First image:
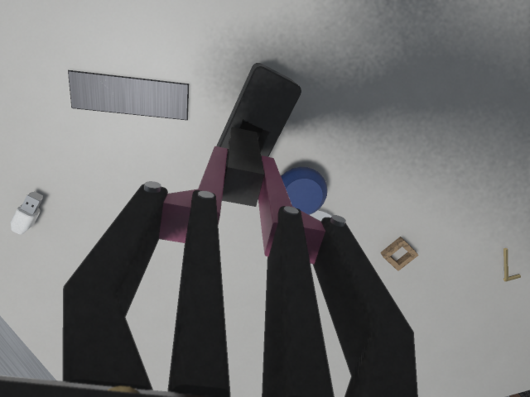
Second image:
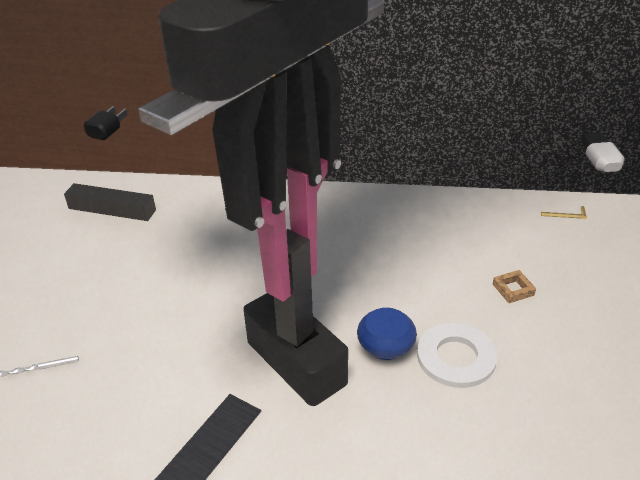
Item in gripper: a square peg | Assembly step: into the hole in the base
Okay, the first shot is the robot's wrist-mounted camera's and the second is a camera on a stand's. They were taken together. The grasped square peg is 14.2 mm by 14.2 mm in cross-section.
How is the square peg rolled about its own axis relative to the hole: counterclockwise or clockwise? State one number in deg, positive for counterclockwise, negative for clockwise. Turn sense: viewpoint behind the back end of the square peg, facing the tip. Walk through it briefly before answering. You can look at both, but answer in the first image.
Across its tip, its midline runs from (229, 139) to (254, 144)
Matched to the hole, that would run from (229, 136) to (253, 147)
So it's rolled about 13° counterclockwise
So: +13

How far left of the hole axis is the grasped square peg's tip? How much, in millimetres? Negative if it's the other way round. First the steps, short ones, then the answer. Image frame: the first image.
Tip at (241, 141), hole at (250, 139)
Gap along the axis ≈ 4.0 mm
Pushed straight in, it lands at (241, 139)
Its miss has a component of 8.7 px left
Scale that way ≈ 1.77 px/mm
Offset = 8.7 / 1.77 = 4.9 mm
So: +4.9
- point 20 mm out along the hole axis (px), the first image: (251, 149)
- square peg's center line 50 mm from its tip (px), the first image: (242, 173)
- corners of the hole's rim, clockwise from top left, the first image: (243, 120), (269, 132), (256, 157), (231, 146)
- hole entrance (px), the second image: (299, 332)
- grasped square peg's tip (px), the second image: (295, 333)
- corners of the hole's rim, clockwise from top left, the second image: (279, 330), (301, 317), (319, 333), (296, 347)
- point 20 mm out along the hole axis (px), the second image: (297, 306)
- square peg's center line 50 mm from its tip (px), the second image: (290, 265)
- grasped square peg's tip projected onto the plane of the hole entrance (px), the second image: (295, 338)
